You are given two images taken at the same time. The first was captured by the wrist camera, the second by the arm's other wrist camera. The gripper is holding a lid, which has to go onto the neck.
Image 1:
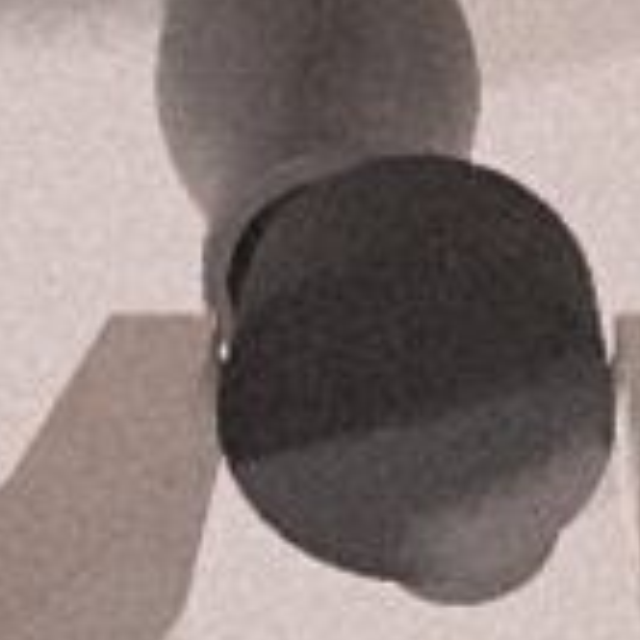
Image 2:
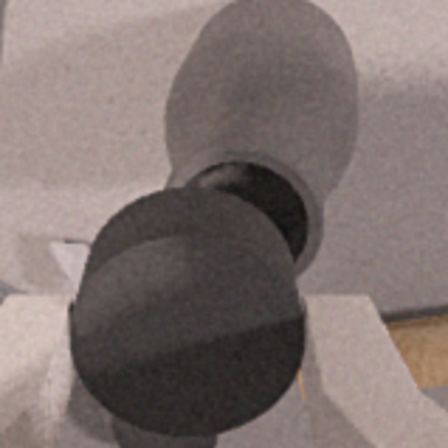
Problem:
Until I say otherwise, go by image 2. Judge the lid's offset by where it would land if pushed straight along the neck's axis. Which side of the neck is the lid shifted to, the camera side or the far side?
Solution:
The far side, 4 mm.
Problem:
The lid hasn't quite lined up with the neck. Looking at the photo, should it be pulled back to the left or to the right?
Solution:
It should be pulled back to the right.
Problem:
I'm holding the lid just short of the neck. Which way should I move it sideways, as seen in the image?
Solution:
Right.
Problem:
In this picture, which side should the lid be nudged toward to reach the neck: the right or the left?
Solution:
It should be nudged toward the right.
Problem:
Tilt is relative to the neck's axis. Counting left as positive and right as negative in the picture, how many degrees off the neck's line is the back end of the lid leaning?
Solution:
-6.7°
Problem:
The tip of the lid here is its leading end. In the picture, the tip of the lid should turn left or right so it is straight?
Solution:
right
